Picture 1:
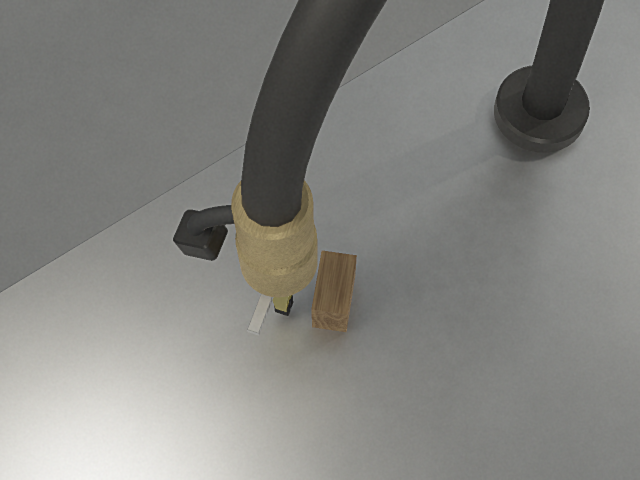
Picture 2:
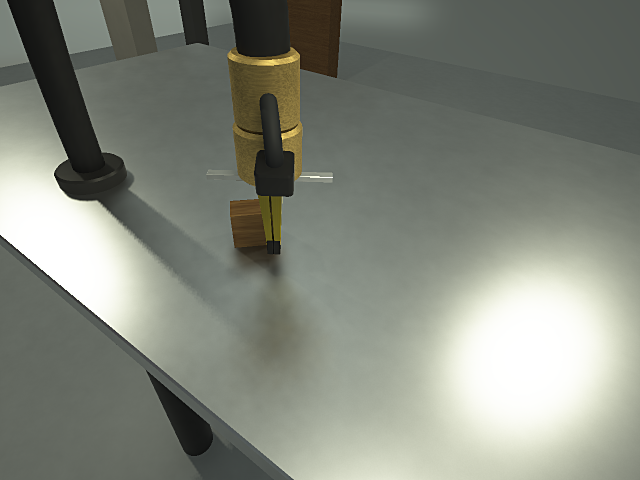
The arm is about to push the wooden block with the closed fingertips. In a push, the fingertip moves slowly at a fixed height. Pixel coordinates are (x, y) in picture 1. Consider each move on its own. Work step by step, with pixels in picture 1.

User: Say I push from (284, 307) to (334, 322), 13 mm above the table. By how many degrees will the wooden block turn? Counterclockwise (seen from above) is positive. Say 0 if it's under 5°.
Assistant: Center of mass: (334, 291)
Looking along the push, its line passes 24 mm right of the center of mass.
Pushing on the right turns it counterclockwise.
Answer: 41

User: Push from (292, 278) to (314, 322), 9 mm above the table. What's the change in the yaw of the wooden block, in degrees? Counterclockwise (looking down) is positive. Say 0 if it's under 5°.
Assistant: Center of mass: (334, 291)
Looking along the push, its line passes 26 mm right of the center of mass.
Pushing on the right turns it counterclockwise.
Answer: 17

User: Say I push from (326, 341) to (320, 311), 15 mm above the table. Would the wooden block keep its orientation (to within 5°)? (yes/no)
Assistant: Center of mass: (334, 291)
Looking along the push, its line passes 14 mm left of the center of mass.
Pushing on the left turns it clockwise.
Answer: no

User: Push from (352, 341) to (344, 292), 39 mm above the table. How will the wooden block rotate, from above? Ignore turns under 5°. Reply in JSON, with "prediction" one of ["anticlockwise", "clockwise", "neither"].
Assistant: Center of mass: (334, 291)
Looking along the push, its line passes 8 mm right of the center of mass.
Pushing on the right turns it counterclockwise.
Answer: {"prediction": "anticlockwise"}

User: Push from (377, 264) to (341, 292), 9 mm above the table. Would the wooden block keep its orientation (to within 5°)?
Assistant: Center of mass: (334, 291)
Looking along the push, its line passes 1 mm left of the center of mass.
The fingertip meets that side 48° from head-on, so it slides along it, and the force ends up right of the center of mass.
That turns it counterclockwise.
Answer: No.

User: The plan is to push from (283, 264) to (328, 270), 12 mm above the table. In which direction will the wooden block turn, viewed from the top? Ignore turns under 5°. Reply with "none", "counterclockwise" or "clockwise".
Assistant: Center of mass: (334, 291)
Looking along the push, its line passes 24 mm left of the center of mass.
Pushing on the left turns it clockwise.
Answer: clockwise

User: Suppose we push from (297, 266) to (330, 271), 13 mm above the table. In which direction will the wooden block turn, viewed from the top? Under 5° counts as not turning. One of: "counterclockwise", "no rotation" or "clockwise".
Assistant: Center of mass: (334, 291)
Looking along the push, its line passes 23 mm left of the center of mass.
Pushing on the left turns it clockwise.
Answer: clockwise

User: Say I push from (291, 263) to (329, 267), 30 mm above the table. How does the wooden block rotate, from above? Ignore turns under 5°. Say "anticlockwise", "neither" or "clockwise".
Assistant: Center of mass: (334, 291)
Looking along the push, its line passes 20 mm left of the center of mass.
Pushing on the left turns it clockwise.
Answer: clockwise
